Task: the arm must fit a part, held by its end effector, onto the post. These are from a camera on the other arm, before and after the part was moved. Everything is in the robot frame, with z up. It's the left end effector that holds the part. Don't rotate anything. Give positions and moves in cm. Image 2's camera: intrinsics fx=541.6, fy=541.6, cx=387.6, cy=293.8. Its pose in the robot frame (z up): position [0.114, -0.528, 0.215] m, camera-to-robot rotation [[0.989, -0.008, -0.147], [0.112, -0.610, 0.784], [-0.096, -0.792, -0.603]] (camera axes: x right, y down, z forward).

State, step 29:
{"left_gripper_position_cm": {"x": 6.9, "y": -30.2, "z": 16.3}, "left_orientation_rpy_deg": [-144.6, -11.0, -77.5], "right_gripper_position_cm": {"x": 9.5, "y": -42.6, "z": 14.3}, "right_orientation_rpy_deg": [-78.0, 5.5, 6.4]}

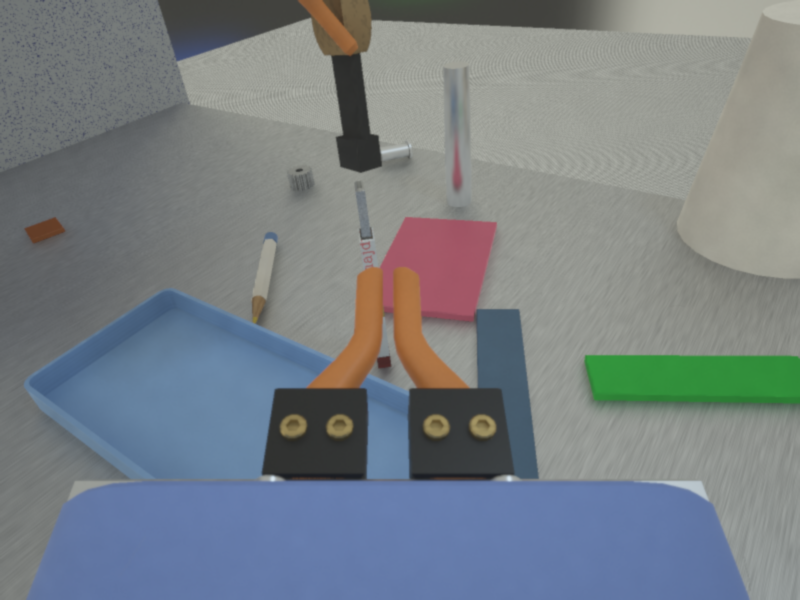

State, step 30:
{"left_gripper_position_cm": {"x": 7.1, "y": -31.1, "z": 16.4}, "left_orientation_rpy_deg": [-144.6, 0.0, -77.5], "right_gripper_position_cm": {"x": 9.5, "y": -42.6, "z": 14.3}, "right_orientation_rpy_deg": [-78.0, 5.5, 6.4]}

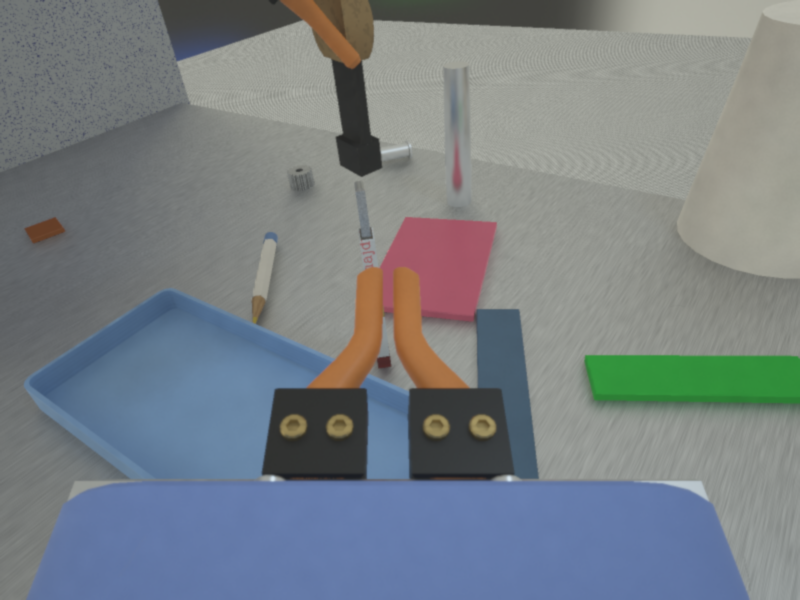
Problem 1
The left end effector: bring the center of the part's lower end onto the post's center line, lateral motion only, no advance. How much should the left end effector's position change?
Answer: {"x": -0.2, "y": 0.0, "z": 0.0}
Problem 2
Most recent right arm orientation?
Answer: [-78.0, 5.5, 6.4]
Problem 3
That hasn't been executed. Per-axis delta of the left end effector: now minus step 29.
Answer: {"x": 0.2, "y": -0.9, "z": 0.1}
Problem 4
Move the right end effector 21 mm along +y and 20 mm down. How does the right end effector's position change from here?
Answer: {"x": 0.0, "y": 2.1, "z": -2.0}
